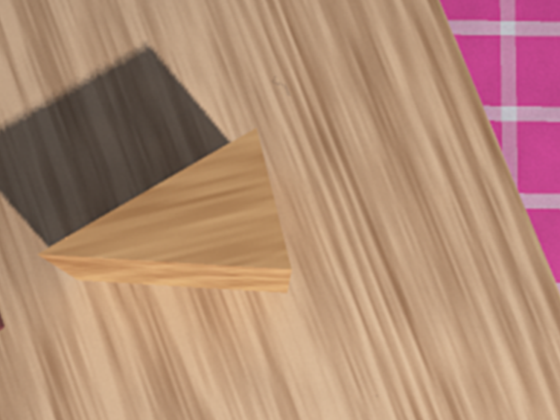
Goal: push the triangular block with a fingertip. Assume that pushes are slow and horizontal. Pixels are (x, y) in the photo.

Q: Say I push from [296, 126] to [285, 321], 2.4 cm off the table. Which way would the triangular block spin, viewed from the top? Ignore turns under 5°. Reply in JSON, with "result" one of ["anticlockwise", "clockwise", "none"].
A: {"result": "clockwise"}
